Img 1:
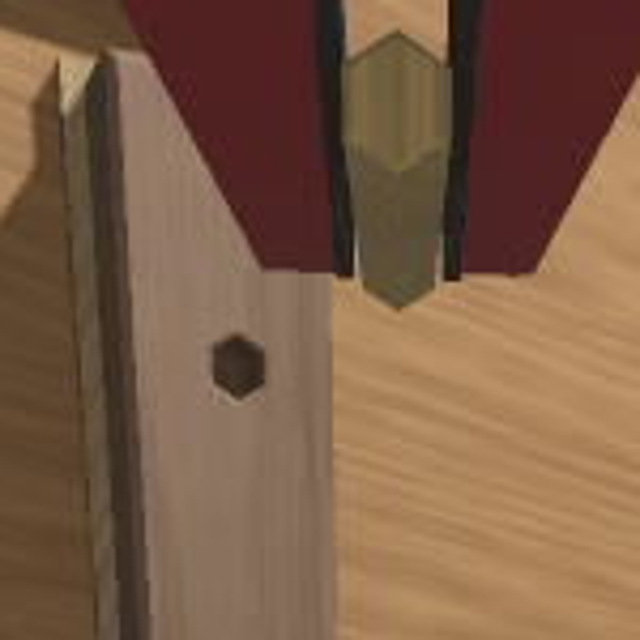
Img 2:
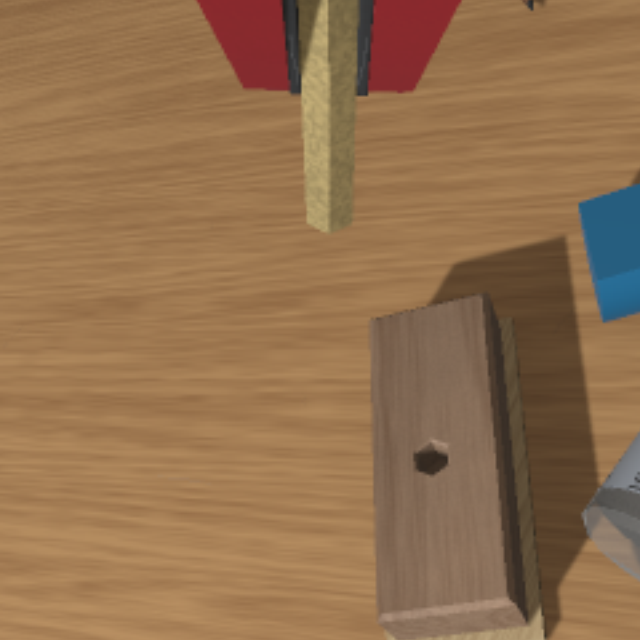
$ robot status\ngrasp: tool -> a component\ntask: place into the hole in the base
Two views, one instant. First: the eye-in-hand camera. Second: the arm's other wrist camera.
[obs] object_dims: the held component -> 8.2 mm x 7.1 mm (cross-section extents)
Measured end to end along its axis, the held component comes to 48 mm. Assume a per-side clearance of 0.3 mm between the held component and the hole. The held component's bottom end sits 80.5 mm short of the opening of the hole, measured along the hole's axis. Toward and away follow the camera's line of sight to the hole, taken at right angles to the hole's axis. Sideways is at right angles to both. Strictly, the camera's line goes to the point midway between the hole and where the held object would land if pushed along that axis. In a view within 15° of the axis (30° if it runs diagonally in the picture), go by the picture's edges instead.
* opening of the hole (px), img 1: (238, 368)
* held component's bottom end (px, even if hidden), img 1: (398, 267)
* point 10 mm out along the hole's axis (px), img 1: (256, 358)
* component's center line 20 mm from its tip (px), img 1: (397, 213)
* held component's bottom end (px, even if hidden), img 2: (329, 215)
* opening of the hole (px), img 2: (431, 457)
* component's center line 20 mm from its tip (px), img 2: (328, 106)
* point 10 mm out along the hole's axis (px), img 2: (420, 438)
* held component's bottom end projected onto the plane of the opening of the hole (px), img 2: (453, 448)
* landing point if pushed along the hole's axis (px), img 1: (202, 374)

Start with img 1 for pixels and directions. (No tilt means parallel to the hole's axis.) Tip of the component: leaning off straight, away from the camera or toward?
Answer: Away

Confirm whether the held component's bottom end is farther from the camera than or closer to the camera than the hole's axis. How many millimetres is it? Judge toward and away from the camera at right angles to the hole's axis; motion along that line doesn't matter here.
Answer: 5 mm closer

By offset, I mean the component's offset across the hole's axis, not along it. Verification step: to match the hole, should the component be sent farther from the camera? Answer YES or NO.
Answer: YES
